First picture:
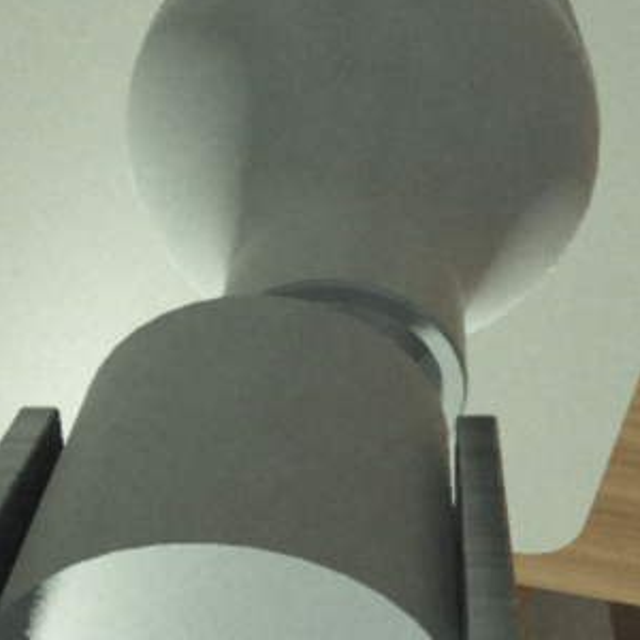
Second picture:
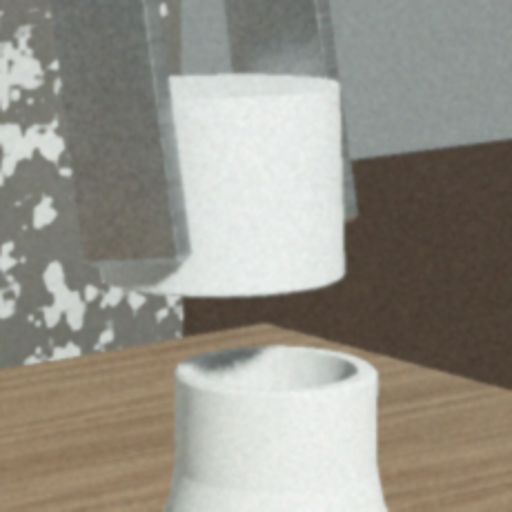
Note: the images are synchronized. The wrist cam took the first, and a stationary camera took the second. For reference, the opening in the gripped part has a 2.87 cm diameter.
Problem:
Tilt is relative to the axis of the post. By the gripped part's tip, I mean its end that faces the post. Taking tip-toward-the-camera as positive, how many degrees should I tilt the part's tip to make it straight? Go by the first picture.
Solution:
2.7 degrees

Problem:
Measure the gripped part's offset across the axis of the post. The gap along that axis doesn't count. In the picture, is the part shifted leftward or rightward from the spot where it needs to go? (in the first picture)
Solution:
It's shifted leftward.

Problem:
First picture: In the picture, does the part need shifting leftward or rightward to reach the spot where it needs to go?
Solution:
It needs shifting rightward.

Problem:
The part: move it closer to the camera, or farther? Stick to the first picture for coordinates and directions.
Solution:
Farther

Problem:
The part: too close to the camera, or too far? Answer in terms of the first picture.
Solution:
Too close
